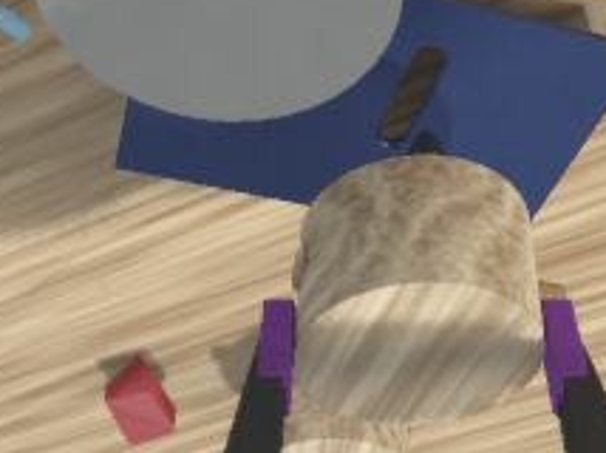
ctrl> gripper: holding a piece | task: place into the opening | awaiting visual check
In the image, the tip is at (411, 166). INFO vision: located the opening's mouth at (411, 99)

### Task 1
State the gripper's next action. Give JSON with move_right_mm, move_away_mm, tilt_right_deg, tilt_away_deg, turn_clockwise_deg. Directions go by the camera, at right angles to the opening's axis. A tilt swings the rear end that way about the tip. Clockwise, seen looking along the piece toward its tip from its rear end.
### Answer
{"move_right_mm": 0.5, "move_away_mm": -0.1, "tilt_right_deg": 0, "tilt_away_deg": 0, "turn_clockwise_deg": 0}

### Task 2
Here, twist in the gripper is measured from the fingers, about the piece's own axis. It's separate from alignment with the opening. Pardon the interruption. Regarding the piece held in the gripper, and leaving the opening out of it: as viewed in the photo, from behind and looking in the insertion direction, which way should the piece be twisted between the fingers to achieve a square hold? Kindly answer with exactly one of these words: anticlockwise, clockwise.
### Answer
anticlockwise

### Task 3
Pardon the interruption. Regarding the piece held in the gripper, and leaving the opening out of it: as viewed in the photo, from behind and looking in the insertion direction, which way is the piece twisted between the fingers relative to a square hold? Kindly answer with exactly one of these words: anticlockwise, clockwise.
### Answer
clockwise

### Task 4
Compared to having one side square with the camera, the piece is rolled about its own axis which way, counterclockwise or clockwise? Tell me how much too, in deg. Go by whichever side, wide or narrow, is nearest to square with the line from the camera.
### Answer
Clockwise, 21 degrees
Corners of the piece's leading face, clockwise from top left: (418, 129), (438, 133), (403, 200), (385, 196)
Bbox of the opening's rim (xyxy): [375, 46, 450, 147]
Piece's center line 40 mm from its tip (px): (418, 352)
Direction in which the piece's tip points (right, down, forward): [0.00, -0.78, 0.63]
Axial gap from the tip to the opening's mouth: 17 mm
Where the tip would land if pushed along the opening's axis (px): (408, 100)
